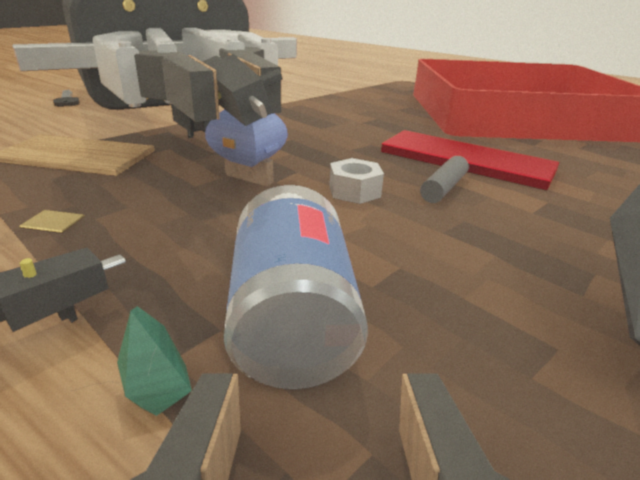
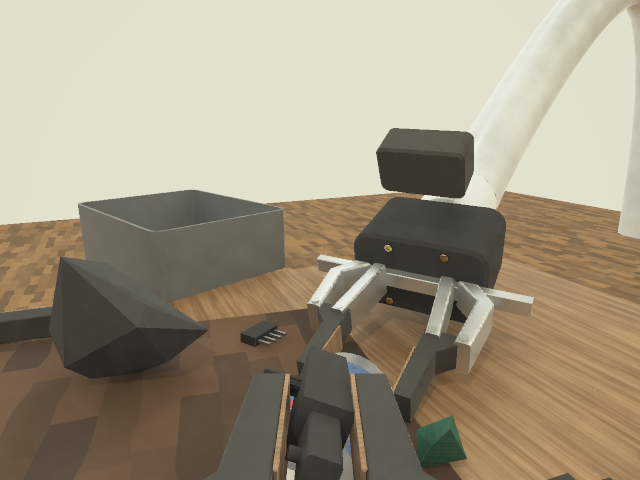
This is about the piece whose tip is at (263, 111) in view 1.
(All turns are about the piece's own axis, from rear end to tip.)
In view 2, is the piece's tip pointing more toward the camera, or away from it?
Away
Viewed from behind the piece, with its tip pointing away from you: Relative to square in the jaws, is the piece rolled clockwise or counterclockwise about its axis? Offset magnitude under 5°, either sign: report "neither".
Clockwise
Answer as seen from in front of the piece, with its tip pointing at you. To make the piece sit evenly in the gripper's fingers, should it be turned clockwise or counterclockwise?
Clockwise
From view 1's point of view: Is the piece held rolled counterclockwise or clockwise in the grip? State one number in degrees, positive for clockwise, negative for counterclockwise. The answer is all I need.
-19.3
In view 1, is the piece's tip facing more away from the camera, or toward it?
Toward
